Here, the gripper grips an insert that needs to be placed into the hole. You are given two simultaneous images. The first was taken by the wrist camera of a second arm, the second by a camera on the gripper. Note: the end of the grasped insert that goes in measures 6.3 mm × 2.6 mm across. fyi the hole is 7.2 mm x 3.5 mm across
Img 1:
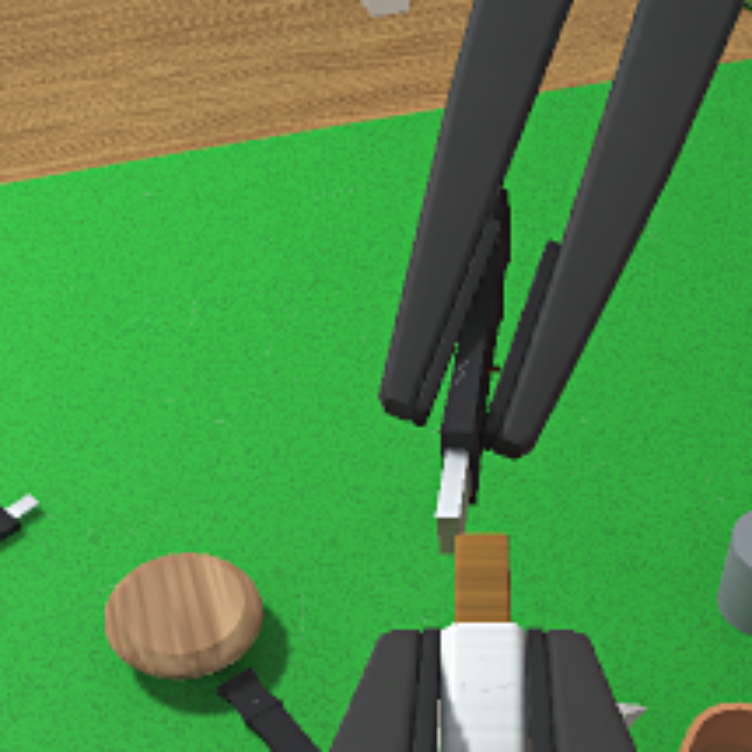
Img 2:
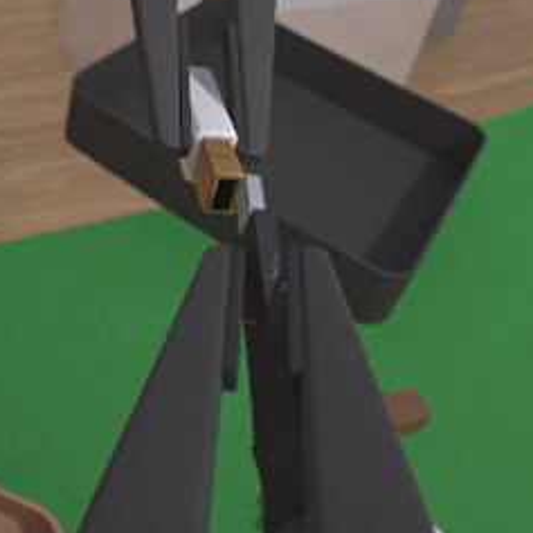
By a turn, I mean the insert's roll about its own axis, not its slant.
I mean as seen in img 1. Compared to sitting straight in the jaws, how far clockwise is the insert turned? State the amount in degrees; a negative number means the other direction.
-18

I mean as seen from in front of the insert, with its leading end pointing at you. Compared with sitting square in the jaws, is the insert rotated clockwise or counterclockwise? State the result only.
counterclockwise

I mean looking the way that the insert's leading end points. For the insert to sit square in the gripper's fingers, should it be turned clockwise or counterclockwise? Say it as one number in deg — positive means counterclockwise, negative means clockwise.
18
